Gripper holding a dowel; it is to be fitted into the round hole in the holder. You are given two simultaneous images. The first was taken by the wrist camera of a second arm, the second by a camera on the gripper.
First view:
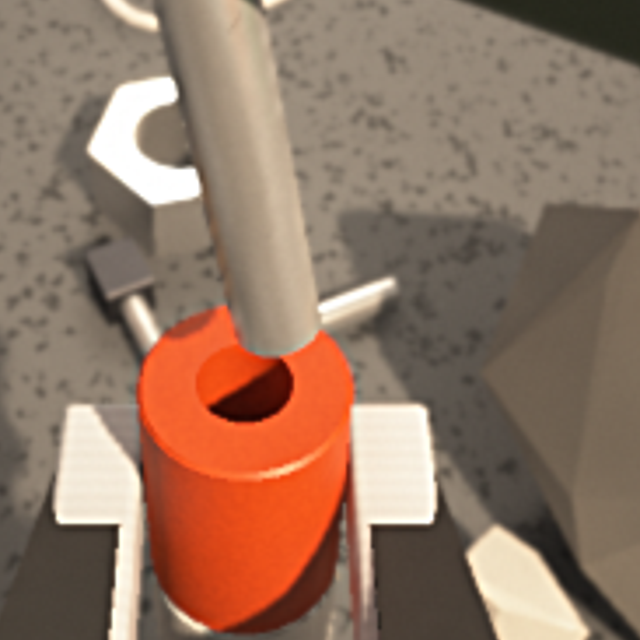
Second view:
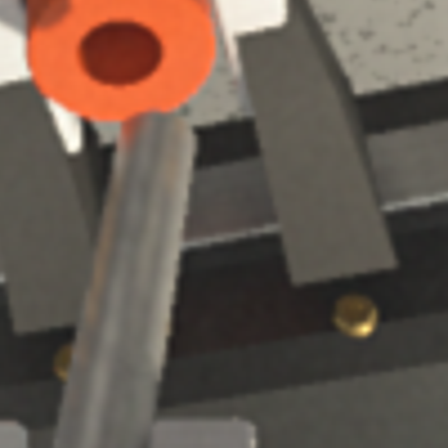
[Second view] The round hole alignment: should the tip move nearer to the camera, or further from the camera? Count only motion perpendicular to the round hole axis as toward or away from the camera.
nearer
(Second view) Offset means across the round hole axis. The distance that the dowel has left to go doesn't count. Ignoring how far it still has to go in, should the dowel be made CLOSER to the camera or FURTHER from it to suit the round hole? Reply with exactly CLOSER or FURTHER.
CLOSER
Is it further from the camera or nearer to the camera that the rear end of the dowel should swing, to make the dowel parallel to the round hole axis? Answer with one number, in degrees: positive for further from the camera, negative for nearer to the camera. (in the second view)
1
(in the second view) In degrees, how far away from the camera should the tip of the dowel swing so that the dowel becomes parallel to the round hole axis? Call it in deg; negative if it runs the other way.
-1
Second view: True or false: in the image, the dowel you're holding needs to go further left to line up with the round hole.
True
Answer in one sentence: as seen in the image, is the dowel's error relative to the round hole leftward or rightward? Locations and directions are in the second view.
Its error is rightward.
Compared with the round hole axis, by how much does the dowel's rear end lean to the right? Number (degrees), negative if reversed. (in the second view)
-10
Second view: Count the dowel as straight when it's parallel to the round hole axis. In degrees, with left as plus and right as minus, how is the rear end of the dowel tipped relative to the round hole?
+10°
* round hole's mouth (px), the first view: (244, 382)
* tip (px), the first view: (277, 322)
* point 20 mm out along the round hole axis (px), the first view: (244, 212)
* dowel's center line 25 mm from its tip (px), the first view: (220, 60)
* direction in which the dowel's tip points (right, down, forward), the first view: [0.17, 0.82, 0.54]
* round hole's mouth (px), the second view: (119, 53)
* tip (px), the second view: (157, 138)
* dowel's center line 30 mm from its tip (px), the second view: (110, 397)
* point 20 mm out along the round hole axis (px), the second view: (128, 197)
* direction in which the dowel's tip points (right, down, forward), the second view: [0.18, -0.59, 0.78]
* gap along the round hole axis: 10 mm
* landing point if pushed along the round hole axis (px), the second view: (151, 67)
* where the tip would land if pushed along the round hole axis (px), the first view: (275, 406)
